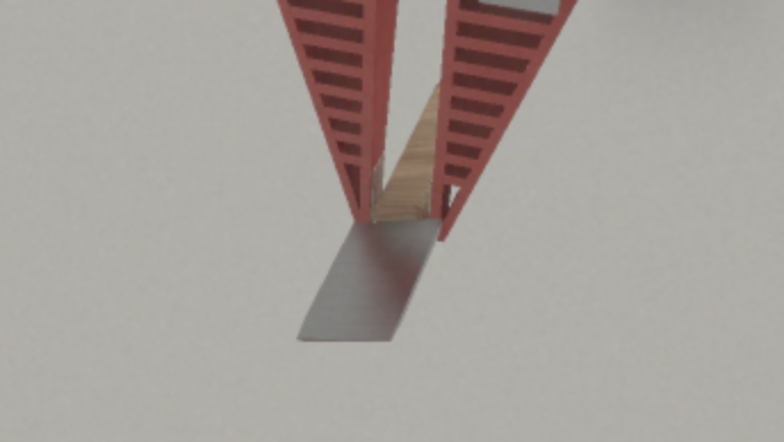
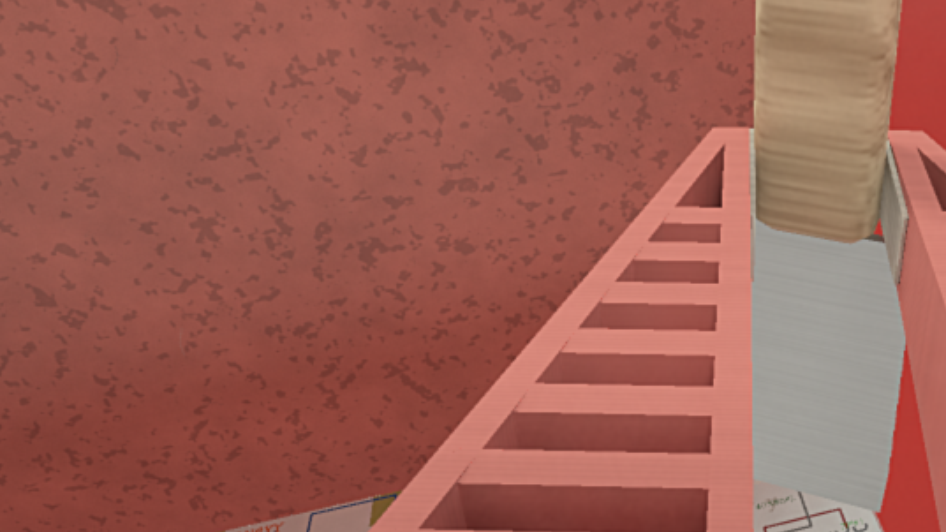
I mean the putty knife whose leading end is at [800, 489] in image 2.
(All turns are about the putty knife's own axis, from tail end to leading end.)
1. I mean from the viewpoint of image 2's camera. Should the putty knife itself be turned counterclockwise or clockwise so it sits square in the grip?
counterclockwise

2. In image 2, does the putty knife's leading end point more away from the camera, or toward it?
away

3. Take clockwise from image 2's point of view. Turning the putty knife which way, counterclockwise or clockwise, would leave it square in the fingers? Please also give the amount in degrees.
counterclockwise, 17.5°

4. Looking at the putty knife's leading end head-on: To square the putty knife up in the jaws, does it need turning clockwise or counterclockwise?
clockwise
